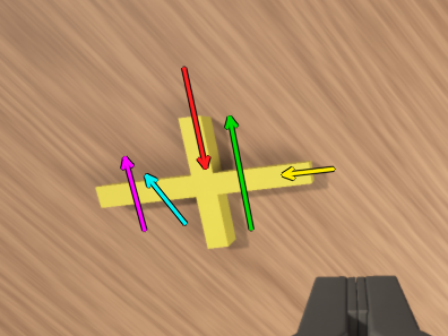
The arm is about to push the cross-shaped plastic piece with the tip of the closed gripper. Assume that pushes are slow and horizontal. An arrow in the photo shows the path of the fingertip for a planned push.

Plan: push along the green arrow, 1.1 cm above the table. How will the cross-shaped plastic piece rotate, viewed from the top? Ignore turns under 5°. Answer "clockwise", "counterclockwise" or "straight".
counterclockwise
